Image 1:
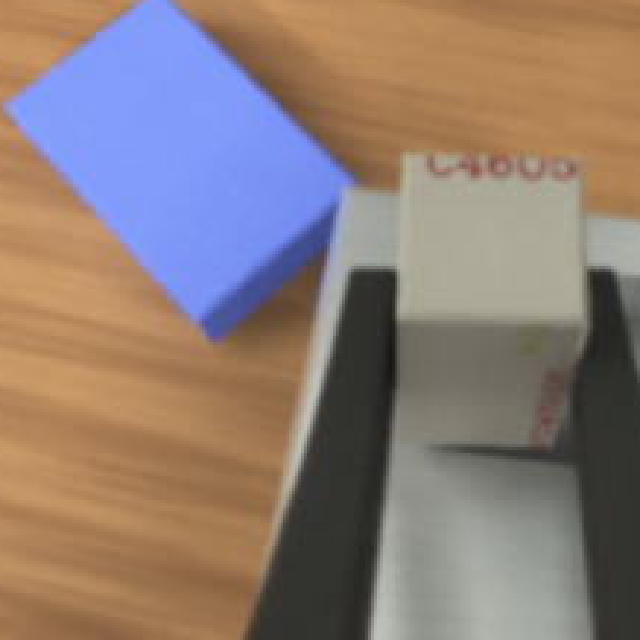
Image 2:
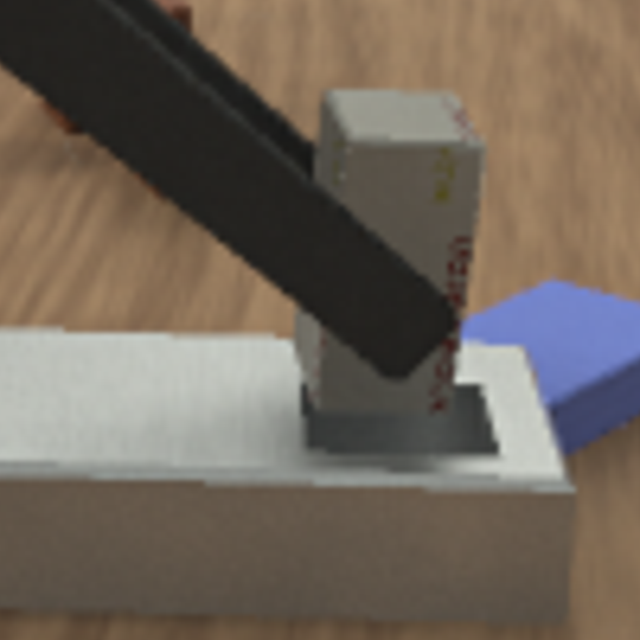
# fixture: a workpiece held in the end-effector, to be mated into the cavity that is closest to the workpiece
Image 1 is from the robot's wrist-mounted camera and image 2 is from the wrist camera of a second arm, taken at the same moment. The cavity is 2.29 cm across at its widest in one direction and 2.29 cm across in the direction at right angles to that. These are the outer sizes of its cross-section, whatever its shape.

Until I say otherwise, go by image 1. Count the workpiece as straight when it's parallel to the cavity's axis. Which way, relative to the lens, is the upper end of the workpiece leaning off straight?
Away from the lens
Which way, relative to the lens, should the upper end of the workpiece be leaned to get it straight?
Toward the lens
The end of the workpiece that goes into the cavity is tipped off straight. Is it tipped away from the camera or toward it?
toward
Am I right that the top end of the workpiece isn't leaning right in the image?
No
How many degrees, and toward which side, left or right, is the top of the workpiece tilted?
6.9 degrees, right
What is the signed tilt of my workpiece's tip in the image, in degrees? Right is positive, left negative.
-6.9°
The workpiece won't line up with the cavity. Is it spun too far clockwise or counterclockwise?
It's spun 8.1° too far counterclockwise.
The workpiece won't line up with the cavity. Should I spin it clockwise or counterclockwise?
Spin it 8.1° clockwise.
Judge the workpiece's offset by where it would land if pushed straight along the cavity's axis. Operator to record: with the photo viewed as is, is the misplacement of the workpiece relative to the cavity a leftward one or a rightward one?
Leftward
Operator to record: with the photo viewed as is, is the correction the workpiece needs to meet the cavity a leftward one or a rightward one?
Rightward
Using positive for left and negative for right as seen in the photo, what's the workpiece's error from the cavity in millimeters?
+8 mm
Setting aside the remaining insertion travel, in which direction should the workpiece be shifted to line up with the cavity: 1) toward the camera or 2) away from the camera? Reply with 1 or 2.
2
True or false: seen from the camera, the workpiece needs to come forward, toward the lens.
False
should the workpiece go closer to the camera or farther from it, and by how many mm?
farther from the camera, 1 mm
